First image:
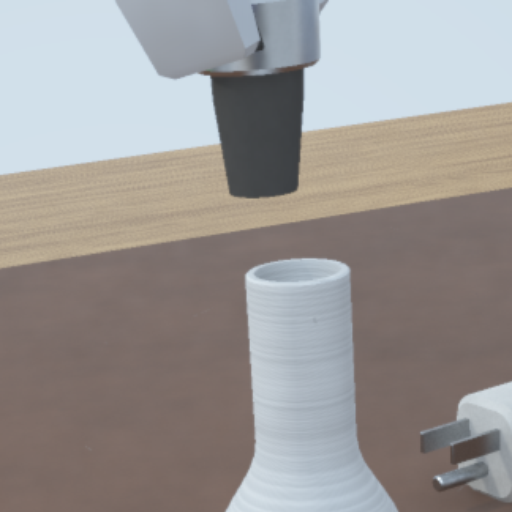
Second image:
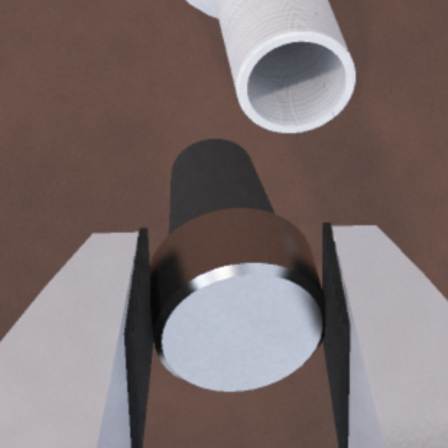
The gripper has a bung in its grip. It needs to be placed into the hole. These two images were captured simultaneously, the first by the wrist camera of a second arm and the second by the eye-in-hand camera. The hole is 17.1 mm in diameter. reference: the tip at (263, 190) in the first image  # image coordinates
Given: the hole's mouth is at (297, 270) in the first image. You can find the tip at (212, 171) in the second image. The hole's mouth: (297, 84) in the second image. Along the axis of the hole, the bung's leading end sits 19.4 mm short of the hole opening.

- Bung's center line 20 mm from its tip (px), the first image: (257, 80)
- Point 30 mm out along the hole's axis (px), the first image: (289, 117)
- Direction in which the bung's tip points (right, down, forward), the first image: [0.09, 0.93, 0.35]
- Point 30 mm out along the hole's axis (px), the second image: (332, 194)
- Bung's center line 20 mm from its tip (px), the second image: (228, 257)
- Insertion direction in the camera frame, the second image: [-0.19, -0.56, 0.80]
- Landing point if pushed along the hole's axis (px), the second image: (198, 102)
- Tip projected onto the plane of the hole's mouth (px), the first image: (269, 293)
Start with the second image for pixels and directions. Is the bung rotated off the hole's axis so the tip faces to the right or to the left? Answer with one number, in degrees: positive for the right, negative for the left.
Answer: 0
